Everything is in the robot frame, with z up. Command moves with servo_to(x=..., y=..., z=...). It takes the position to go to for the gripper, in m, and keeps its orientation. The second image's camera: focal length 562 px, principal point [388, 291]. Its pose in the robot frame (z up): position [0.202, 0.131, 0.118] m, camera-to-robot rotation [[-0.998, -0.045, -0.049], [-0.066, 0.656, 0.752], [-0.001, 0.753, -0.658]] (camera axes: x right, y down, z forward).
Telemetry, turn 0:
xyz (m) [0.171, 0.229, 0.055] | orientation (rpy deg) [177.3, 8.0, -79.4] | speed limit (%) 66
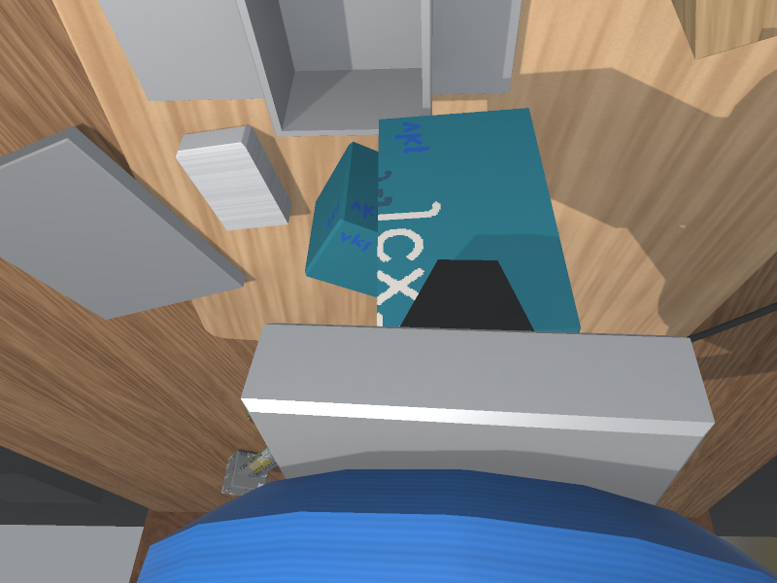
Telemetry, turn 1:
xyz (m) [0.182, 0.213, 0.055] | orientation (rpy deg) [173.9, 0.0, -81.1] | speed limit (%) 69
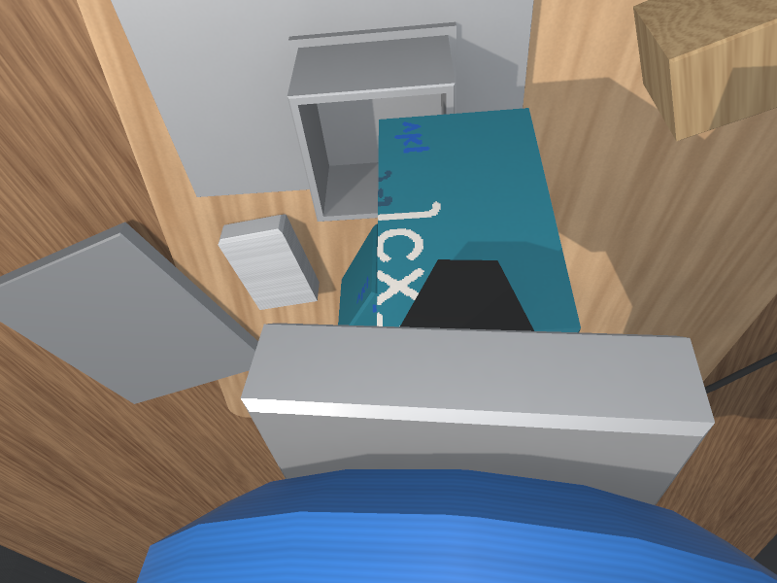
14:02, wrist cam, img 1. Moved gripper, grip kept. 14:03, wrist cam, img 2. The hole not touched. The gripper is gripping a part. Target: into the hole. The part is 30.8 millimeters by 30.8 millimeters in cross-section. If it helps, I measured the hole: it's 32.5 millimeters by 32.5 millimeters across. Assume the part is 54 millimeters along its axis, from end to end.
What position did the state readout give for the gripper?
[0.182, 0.213, 0.055]
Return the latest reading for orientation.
[173.9, 0.0, -81.1]
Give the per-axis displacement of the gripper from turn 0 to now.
[0.011, -0.016, 0.000]
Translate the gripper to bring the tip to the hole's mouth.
servo_to(x=0.199, y=0.217, z=0.049)
